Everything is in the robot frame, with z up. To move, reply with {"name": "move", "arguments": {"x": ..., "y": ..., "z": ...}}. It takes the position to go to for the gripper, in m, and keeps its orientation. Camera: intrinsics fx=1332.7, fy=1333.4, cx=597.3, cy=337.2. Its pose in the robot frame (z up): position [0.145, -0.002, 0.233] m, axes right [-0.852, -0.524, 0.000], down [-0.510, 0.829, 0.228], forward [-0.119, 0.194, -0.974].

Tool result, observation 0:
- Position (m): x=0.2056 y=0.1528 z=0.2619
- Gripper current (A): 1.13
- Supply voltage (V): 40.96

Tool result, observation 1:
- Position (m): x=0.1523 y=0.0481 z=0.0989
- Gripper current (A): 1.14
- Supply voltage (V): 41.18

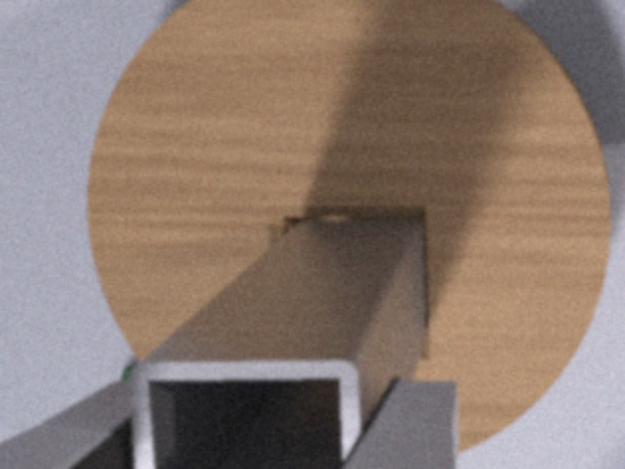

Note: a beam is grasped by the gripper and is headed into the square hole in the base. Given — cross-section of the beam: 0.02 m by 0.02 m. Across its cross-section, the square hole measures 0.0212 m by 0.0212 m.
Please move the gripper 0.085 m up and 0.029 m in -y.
{"name": "move", "arguments": {"x": 0.1523, "y": 0.0191, "z": 0.1839}}
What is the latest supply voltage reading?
41.18 V
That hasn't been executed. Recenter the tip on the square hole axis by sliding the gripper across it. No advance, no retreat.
{"name": "move", "arguments": {"x": 0.1539, "y": 0.0497, "z": 0.0989}}
